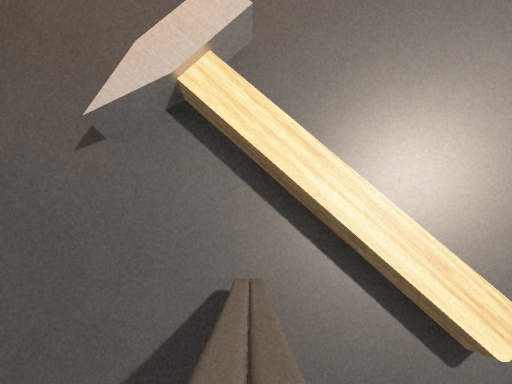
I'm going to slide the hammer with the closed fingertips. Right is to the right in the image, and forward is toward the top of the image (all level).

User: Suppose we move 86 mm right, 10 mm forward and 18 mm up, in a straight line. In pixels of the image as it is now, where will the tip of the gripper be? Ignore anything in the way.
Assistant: (478, 259)

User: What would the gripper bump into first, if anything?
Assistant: Nothing
